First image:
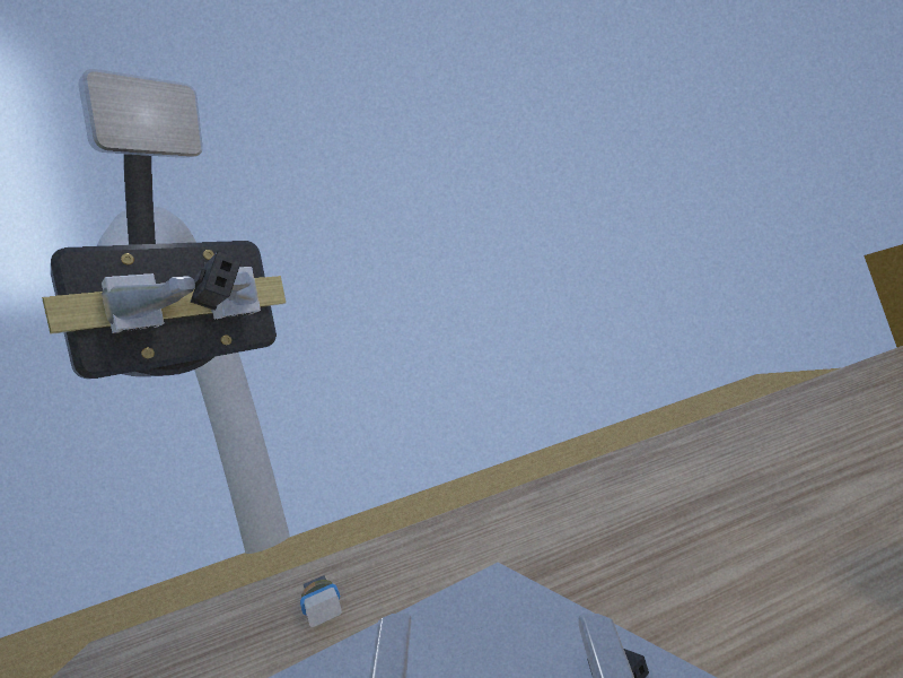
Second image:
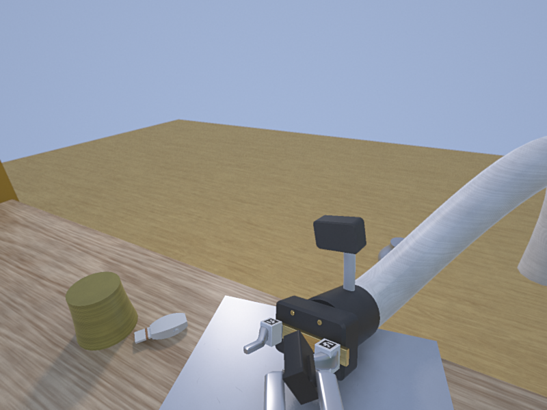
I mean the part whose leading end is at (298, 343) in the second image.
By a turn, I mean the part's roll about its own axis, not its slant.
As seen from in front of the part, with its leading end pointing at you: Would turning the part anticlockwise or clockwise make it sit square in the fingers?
anticlockwise
